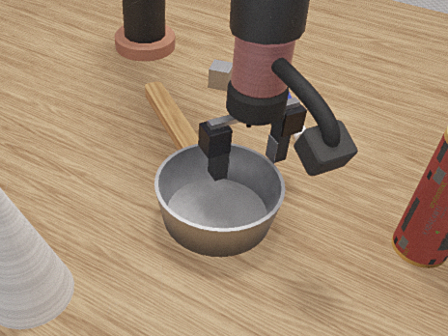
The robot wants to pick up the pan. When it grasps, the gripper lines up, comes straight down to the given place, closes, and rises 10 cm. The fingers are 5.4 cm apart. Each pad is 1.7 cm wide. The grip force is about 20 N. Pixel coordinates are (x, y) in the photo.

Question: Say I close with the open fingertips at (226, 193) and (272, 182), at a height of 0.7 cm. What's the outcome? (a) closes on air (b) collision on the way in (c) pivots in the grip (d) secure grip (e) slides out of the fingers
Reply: c
